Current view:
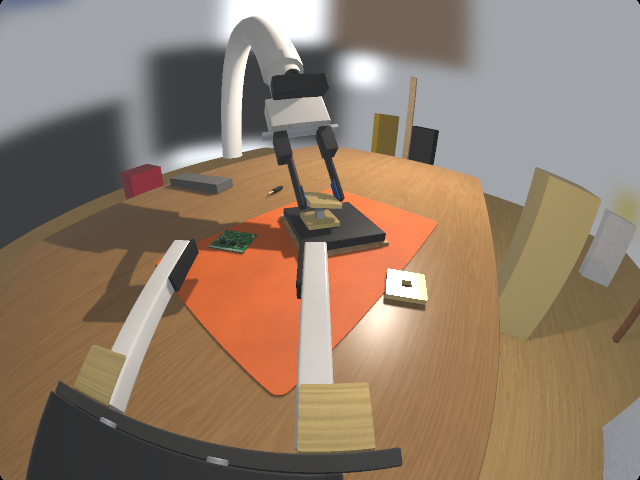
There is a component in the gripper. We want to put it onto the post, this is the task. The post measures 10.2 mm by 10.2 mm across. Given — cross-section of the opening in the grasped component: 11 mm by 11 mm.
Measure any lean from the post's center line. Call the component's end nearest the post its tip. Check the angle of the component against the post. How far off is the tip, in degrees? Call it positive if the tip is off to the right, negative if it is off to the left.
-7.1°
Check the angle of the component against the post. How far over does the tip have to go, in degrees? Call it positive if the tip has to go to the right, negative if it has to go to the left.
+7.1°
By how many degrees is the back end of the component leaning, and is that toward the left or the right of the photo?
7.1°, toward the right.
